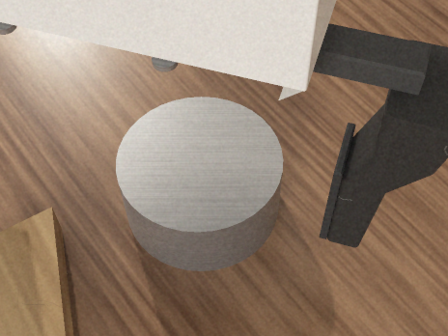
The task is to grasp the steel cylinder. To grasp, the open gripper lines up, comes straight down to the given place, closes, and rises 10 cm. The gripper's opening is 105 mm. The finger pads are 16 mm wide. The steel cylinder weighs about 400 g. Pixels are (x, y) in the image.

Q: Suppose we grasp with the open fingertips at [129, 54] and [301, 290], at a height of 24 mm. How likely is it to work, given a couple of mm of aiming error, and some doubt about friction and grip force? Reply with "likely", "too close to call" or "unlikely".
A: too close to call
